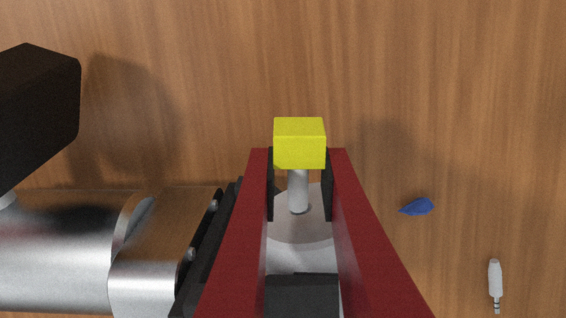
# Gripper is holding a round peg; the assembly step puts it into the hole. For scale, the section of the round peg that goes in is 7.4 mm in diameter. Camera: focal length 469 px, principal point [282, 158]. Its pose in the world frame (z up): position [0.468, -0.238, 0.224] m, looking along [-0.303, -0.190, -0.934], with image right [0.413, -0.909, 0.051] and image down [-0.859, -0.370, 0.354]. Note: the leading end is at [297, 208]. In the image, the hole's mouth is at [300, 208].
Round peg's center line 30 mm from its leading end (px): [298, 132]
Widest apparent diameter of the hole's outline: 21 px
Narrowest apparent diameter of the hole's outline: 11 px
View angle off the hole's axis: 58 deg
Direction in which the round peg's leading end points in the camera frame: [0.00, 0.89, 0.45]
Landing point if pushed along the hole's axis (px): [300, 223]
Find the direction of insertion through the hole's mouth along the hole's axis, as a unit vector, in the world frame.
[-0.80, -0.59, -0.08]
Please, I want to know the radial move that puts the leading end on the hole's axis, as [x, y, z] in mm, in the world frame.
[1.1, -0.2, -10.0]
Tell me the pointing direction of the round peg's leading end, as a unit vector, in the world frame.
[-0.90, -0.42, -0.11]
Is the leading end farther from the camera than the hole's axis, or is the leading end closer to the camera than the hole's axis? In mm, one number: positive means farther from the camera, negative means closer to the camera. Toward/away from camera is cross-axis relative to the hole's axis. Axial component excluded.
-10.0
